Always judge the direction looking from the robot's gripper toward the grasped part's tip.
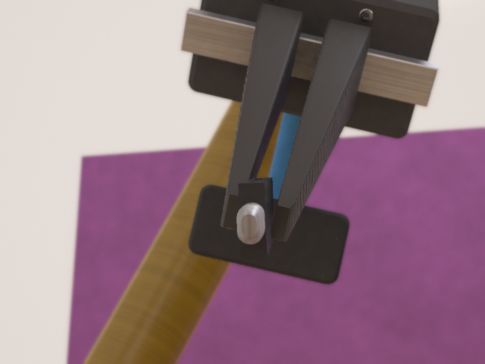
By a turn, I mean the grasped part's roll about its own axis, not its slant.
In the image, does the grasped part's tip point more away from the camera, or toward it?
Toward

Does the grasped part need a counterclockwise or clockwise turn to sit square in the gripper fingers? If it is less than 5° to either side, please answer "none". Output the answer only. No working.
Counterclockwise
